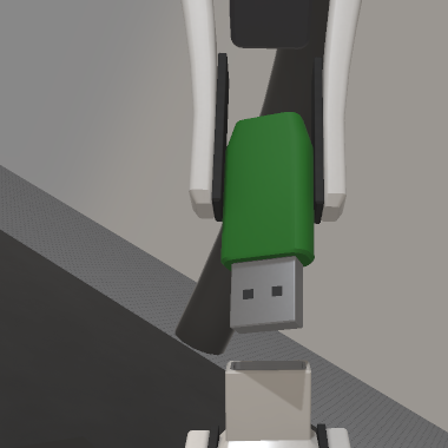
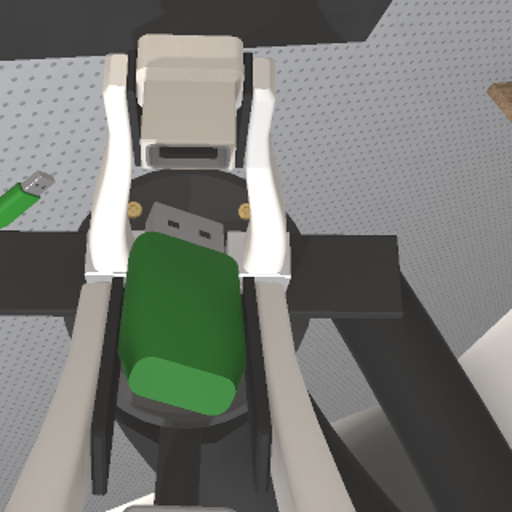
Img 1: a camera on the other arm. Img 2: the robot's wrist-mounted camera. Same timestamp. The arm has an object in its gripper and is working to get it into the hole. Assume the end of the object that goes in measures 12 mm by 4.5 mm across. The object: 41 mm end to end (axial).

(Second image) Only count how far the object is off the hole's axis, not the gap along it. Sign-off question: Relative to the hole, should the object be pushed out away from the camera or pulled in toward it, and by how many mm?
In toward the camera, 7 mm

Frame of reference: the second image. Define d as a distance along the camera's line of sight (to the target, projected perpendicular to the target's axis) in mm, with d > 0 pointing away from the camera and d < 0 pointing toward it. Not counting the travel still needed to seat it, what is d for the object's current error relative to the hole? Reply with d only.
7

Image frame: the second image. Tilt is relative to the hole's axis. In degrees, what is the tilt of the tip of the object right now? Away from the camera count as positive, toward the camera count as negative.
+28°

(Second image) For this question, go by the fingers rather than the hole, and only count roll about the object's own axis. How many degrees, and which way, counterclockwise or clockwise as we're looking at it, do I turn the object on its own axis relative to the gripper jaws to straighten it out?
20 degrees counterclockwise

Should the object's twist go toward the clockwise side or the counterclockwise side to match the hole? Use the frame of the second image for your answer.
counterclockwise

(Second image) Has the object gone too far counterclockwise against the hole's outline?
No
